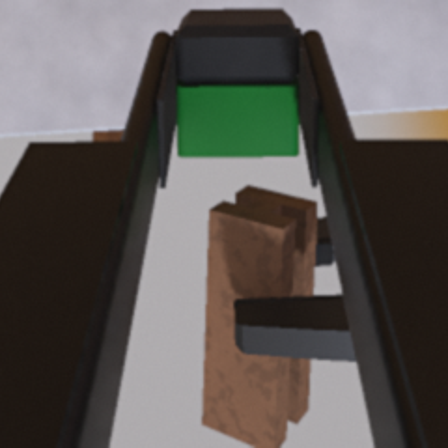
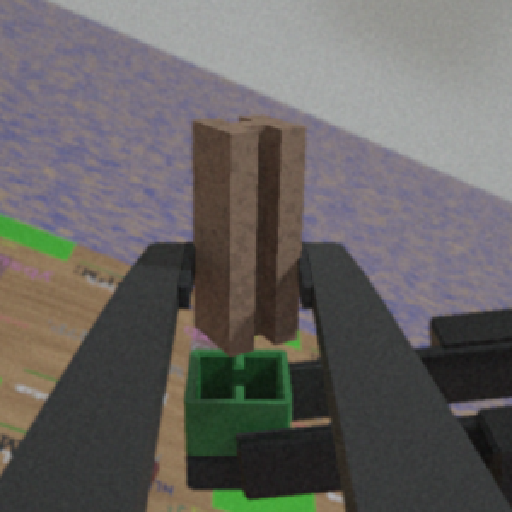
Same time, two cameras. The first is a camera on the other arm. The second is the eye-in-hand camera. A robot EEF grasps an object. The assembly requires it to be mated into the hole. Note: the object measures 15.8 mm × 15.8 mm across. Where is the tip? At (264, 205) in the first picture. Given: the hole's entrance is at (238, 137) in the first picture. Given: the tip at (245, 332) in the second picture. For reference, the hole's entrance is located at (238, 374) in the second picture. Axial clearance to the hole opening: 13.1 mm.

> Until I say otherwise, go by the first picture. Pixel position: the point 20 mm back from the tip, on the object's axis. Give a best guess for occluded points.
(260, 304)
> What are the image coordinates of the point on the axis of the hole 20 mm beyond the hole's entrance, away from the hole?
(239, 236)
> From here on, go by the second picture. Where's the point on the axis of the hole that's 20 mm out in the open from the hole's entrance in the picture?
(238, 292)
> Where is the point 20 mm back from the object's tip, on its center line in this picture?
(246, 241)
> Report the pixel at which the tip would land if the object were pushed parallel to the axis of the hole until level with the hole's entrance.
(244, 387)
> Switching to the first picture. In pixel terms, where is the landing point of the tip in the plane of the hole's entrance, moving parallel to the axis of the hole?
(263, 139)
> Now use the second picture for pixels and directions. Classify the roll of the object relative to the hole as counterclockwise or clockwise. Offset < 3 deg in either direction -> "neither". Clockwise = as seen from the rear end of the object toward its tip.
Counterclockwise
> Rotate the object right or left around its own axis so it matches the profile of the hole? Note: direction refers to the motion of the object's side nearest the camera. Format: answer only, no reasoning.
Left
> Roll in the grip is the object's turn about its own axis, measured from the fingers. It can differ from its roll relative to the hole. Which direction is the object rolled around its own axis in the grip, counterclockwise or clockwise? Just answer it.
Counterclockwise
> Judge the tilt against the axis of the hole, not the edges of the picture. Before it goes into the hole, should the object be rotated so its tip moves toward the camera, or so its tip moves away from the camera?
It should be rotated so its tip moves away from the camera.
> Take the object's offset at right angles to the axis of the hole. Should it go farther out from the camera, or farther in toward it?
Farther out from the camera, 5.0 mm.
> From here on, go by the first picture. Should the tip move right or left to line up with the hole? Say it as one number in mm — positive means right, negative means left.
-5.0
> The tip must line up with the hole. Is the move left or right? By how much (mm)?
5.0 mm left
